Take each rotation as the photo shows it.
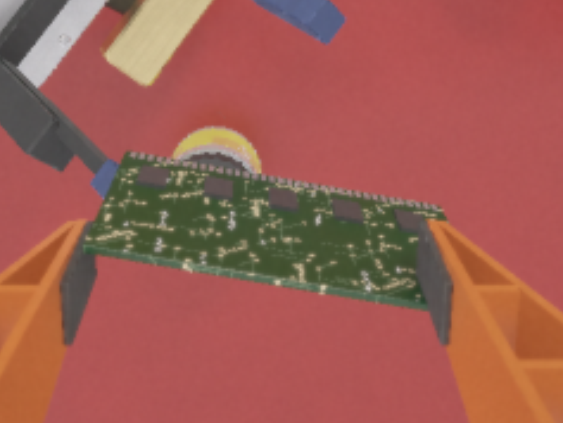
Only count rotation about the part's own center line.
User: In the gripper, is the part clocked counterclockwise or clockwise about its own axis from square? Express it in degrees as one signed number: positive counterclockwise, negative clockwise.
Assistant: -11
